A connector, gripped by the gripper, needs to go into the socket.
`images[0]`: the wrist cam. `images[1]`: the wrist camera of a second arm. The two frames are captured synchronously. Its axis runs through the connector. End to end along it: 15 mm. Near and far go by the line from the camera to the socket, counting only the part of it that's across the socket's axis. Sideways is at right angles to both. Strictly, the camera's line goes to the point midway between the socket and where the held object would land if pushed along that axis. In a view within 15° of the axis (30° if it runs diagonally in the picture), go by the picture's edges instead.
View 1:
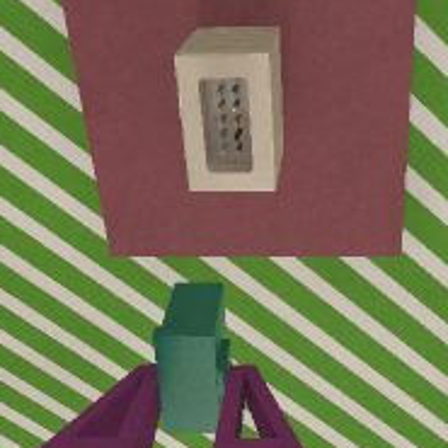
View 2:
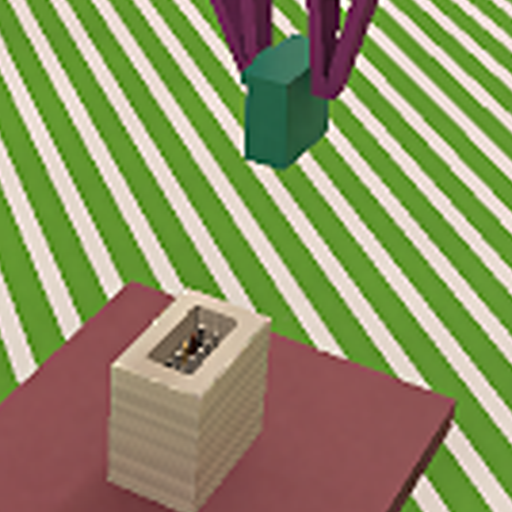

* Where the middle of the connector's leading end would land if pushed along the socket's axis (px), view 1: (223, 253)
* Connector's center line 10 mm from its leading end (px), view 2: (288, 89)

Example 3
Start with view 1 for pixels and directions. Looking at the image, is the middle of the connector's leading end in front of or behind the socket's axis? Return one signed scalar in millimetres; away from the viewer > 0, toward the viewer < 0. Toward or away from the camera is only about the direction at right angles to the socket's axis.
23

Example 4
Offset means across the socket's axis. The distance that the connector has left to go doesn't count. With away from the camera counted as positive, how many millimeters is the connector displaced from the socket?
23 mm
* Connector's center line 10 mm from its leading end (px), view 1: (193, 363)
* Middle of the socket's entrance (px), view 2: (193, 338)
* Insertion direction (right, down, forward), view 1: [0.05, -0.53, 0.85]
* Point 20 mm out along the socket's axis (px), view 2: (200, 228)
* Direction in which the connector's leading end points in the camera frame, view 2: [-0.01, 0.92, 0.39]
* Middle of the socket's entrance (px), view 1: (226, 127)
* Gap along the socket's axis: 23 mm
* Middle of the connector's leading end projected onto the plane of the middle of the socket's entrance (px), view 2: (276, 269)

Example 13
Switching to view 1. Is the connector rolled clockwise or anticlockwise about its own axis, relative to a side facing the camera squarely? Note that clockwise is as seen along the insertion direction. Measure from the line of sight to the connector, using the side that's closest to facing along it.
Anticlockwise
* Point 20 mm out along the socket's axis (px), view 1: (207, 172)
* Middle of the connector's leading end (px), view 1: (202, 324)
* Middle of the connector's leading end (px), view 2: (286, 145)
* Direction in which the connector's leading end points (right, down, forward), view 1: [0.01, -0.53, 0.85]

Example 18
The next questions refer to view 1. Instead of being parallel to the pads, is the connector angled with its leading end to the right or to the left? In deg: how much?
0°

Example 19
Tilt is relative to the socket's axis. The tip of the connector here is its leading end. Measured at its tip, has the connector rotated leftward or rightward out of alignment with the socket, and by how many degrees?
Leftward, 2°

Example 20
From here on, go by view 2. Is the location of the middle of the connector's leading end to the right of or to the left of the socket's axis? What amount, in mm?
12 mm right
